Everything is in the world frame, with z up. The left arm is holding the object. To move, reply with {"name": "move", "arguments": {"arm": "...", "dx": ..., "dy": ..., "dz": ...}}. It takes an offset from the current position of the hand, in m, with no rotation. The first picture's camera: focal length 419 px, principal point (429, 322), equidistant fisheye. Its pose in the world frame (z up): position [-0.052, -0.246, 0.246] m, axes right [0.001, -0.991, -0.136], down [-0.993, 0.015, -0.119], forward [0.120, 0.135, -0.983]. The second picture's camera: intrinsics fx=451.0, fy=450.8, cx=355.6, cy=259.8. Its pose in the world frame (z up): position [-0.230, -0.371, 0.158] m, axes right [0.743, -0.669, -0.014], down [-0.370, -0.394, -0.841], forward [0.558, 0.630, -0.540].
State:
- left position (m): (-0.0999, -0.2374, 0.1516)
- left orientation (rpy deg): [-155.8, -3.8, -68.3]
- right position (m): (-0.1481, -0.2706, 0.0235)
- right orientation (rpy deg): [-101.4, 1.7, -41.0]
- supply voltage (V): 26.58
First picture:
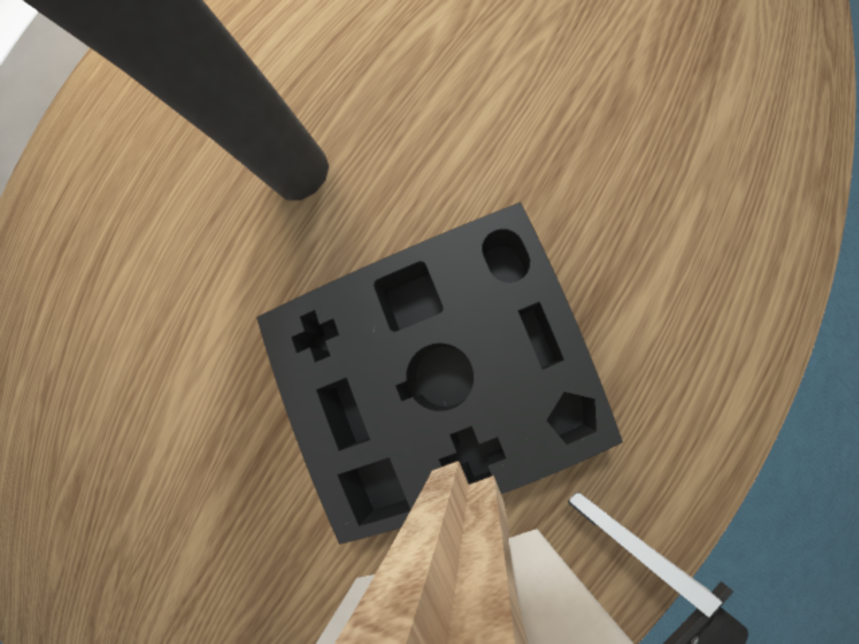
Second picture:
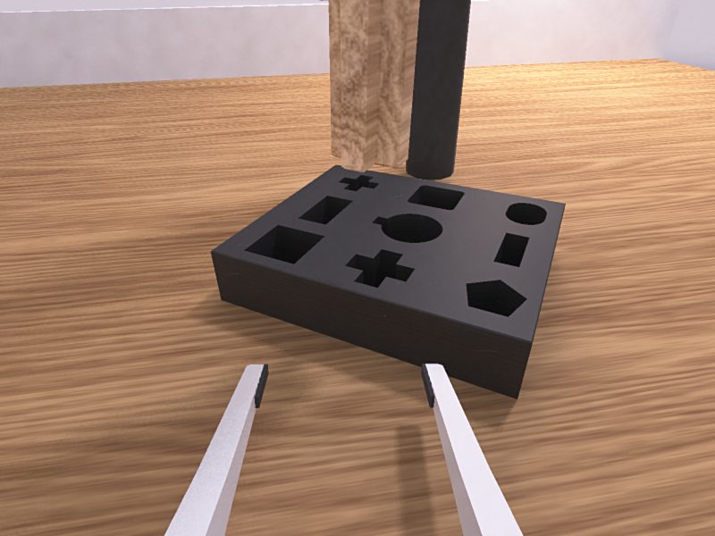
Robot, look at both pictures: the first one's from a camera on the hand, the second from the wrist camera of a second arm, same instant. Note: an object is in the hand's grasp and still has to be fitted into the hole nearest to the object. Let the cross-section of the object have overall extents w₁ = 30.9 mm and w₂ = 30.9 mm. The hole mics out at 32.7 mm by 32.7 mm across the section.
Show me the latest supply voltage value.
26.58 V
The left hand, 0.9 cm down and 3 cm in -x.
{"name": "move", "arguments": {"arm": "left", "dx": -0.0300, "dy": 0.0000, "dz": -0.0090}}
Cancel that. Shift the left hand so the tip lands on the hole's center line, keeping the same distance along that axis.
{"name": "move", "arguments": {"arm": "left", "dx": 0.0051, "dy": -0.0024, "dz": 0.0000}}
